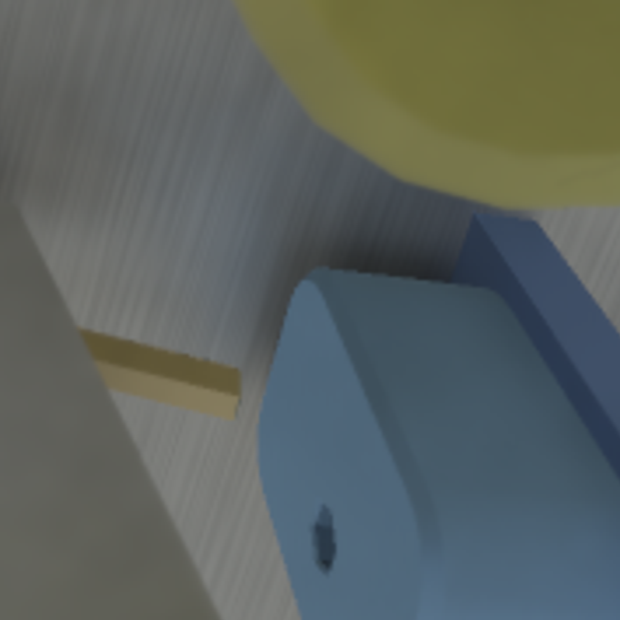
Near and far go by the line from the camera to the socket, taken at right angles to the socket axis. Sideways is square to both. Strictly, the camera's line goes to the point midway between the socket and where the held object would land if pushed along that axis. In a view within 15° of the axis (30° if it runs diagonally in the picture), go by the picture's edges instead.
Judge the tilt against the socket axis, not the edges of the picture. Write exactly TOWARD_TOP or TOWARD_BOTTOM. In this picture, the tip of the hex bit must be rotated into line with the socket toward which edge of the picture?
TOWARD_TOP
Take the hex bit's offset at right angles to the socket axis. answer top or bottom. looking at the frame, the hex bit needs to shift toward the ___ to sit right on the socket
bottom
